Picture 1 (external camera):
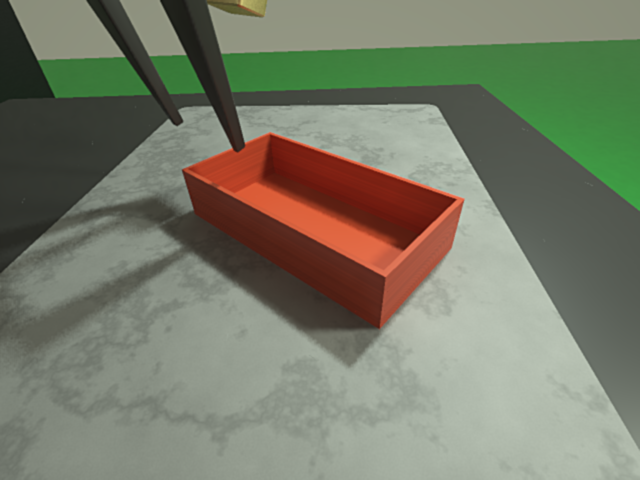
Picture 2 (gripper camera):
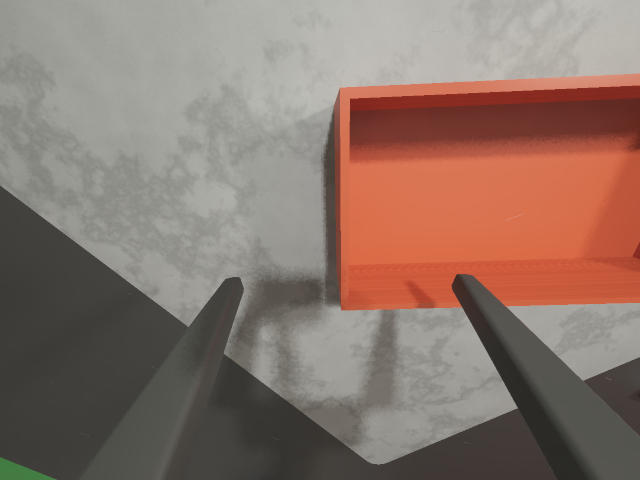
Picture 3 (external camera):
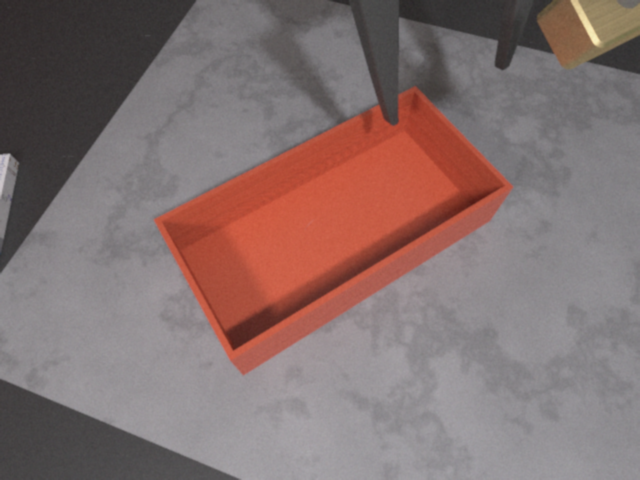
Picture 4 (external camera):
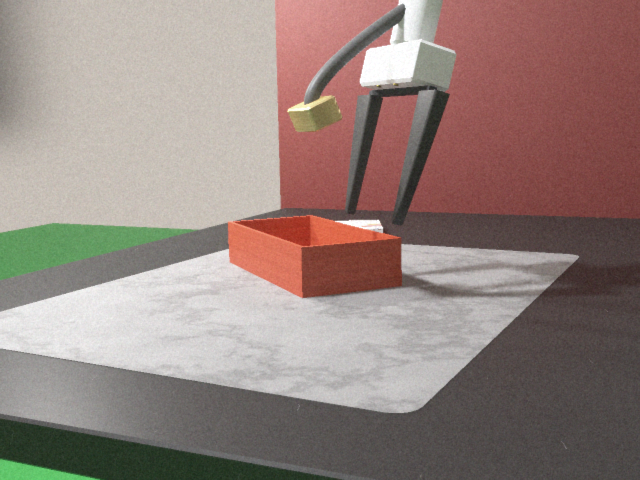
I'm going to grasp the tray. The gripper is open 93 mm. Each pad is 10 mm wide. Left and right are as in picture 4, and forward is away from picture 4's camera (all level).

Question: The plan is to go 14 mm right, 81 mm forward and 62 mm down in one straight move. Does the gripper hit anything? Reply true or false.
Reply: true
